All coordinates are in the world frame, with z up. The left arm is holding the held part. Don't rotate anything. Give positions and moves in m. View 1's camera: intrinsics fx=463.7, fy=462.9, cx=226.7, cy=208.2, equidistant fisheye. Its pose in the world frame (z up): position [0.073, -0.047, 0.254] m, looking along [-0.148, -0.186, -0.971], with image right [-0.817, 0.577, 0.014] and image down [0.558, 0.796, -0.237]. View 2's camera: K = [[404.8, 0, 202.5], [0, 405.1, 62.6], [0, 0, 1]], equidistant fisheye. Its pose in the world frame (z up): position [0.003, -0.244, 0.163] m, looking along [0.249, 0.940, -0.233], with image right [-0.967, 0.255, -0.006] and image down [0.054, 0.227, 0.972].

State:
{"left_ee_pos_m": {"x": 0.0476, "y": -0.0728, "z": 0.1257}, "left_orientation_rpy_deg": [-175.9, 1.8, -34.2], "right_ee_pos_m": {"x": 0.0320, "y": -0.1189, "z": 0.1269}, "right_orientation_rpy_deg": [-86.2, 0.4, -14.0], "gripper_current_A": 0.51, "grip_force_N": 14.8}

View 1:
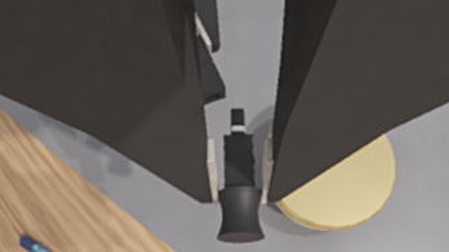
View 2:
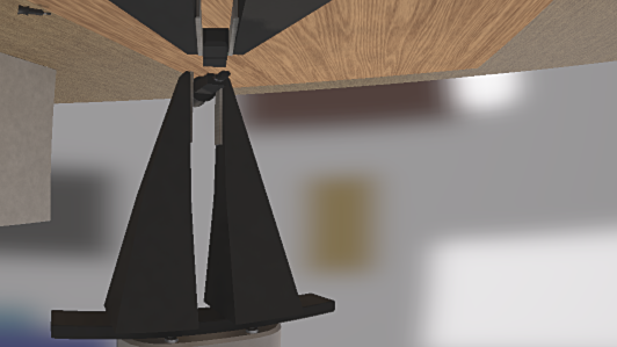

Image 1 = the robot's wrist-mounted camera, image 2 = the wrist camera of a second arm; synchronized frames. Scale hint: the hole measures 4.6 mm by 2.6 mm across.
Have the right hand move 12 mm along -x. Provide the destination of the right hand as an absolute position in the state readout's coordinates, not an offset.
{"x": 0.0200, "y": -0.1189, "z": 0.1269}
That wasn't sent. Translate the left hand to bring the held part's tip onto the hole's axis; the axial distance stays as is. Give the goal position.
{"x": 0.0520, "y": -0.0737, "z": 0.1227}
